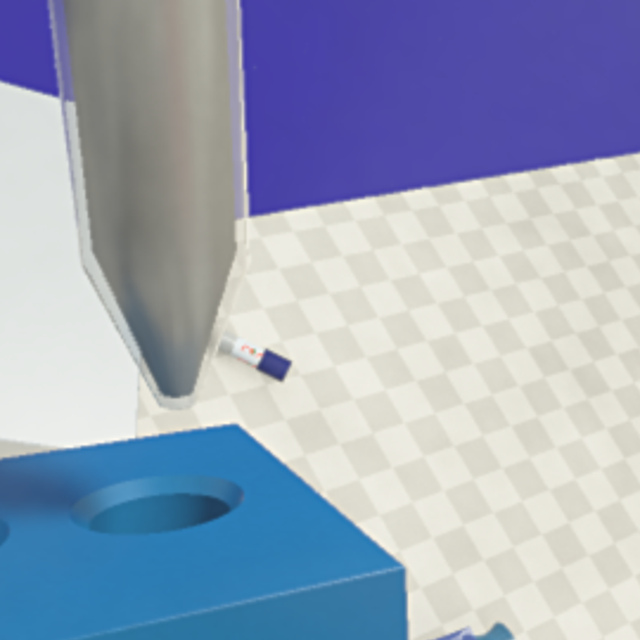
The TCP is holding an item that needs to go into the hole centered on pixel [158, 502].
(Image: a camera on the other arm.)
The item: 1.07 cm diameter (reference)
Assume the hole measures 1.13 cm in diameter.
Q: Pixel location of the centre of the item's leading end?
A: (177, 403)

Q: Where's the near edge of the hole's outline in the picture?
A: (160, 526)

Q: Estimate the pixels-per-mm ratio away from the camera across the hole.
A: 4.1

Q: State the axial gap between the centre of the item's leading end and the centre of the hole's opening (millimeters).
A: 9.7 mm

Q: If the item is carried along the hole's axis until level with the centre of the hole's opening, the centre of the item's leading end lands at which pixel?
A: (194, 531)

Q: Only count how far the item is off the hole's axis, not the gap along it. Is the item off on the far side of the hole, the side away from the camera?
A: No

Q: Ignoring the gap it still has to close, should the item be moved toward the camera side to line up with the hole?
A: No

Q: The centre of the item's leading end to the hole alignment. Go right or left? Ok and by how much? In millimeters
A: left, 2.4 mm

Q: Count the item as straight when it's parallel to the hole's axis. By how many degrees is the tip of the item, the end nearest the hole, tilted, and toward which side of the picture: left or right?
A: 2.7° to the left

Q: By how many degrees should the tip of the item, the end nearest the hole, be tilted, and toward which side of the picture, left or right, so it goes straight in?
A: 2.7° to the right

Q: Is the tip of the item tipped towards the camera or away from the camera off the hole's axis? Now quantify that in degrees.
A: away, 6.8 degrees

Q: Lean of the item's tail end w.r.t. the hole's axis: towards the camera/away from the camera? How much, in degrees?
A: towards, 6.8 degrees
